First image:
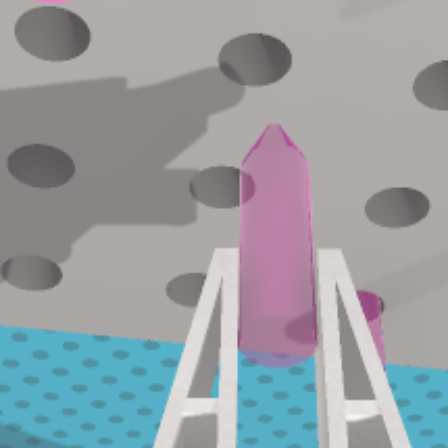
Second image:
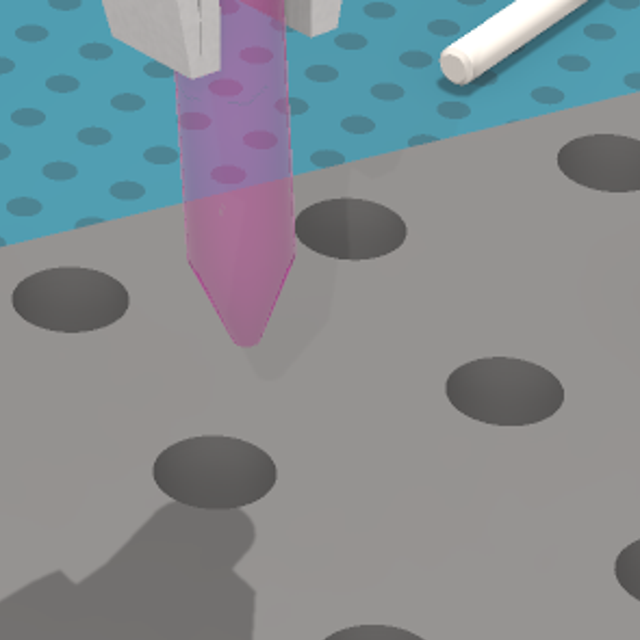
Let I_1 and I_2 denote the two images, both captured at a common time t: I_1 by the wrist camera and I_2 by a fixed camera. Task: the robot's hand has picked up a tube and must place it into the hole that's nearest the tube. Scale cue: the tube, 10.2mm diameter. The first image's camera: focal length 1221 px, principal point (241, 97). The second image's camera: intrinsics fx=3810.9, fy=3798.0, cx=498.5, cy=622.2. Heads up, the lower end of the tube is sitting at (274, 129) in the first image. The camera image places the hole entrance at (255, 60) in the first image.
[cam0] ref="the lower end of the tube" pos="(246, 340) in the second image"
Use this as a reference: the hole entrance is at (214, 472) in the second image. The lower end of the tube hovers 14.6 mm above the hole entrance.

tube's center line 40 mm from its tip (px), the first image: (277, 333)
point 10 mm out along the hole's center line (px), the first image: (255, 105)
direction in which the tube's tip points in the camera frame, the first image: [0.01, -0.63, 0.78]
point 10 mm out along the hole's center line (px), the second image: (217, 387)
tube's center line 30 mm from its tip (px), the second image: (229, 49)
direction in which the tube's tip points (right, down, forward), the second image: [0.01, 0.83, 0.55]
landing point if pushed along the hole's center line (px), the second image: (242, 464)
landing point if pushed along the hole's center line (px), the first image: (272, 62)
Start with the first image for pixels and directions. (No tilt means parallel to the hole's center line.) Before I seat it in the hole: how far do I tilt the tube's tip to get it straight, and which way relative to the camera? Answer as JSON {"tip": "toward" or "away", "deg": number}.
{"tip": "toward", "deg": 7}
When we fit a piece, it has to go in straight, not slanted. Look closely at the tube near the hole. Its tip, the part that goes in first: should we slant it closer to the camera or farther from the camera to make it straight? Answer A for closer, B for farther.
A
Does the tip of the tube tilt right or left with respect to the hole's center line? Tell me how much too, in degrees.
0 degrees
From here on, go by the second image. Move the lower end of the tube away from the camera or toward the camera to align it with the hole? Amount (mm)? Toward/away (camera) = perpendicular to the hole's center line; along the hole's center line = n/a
toward, 1.4 mm
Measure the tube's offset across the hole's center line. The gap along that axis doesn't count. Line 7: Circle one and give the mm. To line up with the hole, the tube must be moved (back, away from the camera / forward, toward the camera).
Forward, toward the camera, 1.4 mm
